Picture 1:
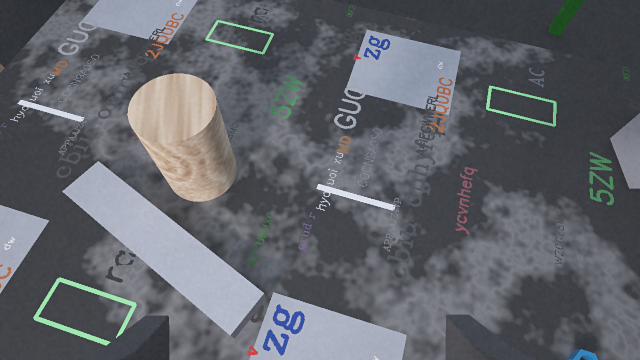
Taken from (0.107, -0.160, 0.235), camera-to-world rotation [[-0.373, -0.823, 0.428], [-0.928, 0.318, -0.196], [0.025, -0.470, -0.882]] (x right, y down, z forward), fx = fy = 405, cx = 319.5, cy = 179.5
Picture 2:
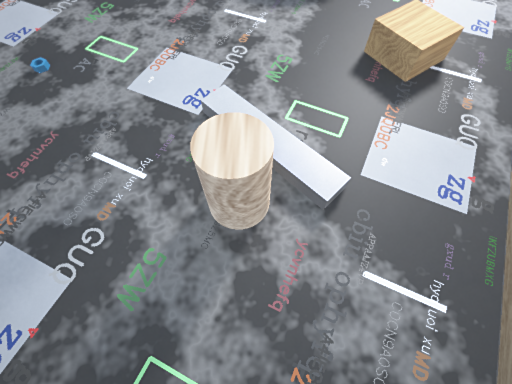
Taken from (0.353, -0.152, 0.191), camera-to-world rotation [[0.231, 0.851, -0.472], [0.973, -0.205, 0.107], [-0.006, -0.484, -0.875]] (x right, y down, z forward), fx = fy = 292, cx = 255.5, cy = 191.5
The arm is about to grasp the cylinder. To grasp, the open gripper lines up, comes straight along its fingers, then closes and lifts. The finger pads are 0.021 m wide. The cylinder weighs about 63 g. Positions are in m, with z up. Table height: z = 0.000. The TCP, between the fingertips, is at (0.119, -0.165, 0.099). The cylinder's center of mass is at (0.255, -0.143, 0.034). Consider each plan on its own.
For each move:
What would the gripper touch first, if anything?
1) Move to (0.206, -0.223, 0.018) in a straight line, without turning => Nothing
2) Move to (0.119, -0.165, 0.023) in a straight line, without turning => Nothing
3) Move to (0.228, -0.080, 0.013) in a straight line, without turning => The steel bar
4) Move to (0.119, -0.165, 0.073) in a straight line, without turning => Nothing
